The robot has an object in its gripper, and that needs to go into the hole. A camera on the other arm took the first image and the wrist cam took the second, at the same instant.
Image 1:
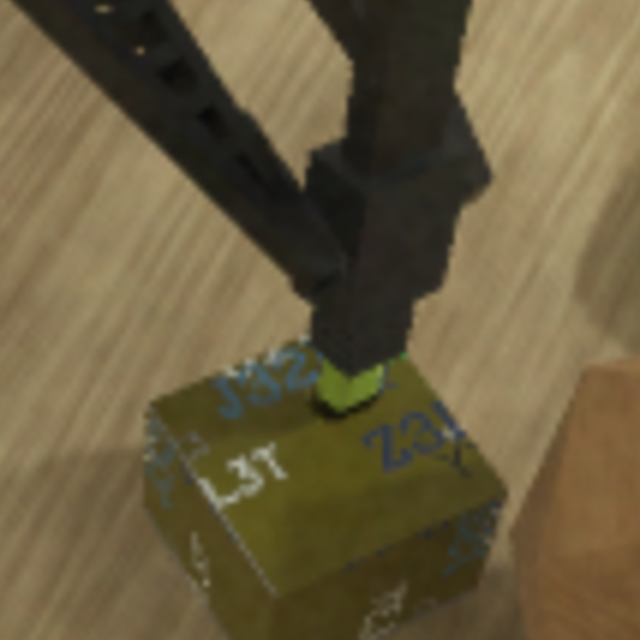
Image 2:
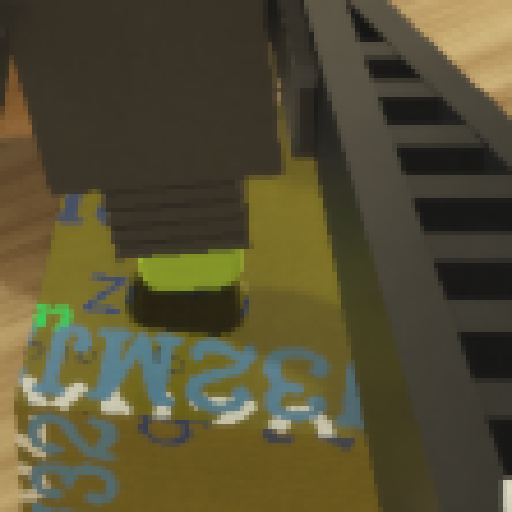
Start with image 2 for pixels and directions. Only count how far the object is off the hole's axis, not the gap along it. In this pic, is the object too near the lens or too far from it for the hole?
Too far
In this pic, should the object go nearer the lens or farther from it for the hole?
Nearer
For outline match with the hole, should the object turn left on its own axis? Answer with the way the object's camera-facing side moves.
Yes
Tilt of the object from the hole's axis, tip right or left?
Right
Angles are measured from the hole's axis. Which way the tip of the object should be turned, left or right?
It should be turned to the left.
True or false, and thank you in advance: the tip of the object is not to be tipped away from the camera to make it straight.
True
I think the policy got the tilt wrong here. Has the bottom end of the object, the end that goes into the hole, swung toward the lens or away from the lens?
away
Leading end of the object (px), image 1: (348, 391)
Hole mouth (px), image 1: (342, 397)
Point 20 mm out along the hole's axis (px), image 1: (357, 310)
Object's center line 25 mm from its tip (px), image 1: (372, 258)
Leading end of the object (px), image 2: (192, 263)
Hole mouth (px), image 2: (187, 299)
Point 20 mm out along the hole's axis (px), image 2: (190, 138)
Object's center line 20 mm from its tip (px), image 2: (165, 122)
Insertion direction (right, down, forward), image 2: [0.00, 0.76, 0.64]
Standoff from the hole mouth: 3 mm
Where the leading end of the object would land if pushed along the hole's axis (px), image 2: (191, 287)
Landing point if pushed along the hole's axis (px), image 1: (346, 404)
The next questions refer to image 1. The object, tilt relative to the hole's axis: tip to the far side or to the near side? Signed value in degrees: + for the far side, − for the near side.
-11
